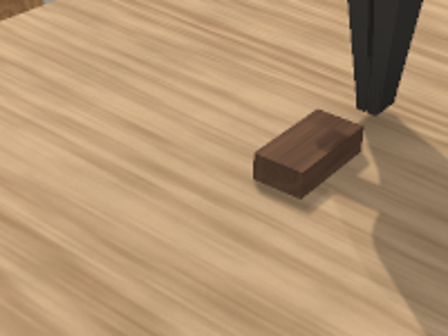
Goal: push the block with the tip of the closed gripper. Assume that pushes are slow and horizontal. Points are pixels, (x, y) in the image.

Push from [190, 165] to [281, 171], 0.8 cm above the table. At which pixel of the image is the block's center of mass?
[309, 152]

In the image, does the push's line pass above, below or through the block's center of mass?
Below it

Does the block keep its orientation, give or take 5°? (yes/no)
no
